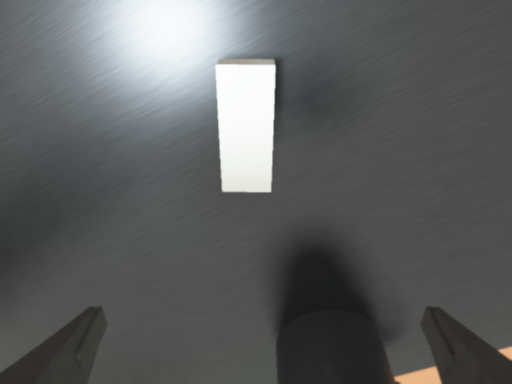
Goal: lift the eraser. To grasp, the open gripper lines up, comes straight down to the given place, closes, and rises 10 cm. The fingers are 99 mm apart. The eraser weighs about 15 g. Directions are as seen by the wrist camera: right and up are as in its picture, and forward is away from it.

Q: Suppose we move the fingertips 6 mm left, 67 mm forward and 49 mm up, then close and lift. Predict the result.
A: It's held firmly, and lifts cleanly.

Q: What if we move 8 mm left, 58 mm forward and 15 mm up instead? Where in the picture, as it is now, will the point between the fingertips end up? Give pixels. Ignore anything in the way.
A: (243, 240)

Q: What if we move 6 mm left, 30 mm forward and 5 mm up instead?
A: (246, 277)

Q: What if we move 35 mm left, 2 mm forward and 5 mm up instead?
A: (152, 296)
